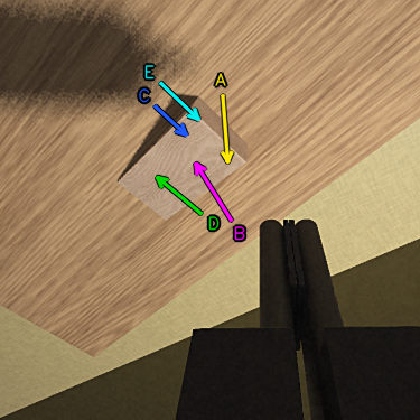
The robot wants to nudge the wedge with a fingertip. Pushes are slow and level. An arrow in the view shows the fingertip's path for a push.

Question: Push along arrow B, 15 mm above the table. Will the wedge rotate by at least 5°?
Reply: No
